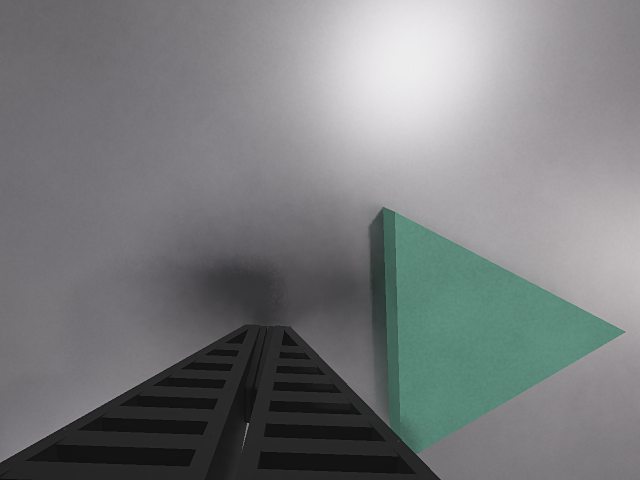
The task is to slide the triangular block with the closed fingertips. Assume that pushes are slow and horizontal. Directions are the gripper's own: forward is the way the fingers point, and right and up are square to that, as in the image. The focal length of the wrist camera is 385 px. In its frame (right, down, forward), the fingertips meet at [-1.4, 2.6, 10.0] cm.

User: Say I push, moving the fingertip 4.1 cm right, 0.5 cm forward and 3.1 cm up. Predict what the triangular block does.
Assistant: It slides, and turns clockwise by about 35° (seen from above).

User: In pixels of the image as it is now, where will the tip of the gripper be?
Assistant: [437, 229]

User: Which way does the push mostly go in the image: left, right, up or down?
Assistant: right

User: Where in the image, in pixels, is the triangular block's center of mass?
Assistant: [462, 328]

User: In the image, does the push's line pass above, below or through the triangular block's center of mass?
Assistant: Above it

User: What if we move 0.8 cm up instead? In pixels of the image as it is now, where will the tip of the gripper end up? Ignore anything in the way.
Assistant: [268, 314]

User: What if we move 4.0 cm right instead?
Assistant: [421, 346]
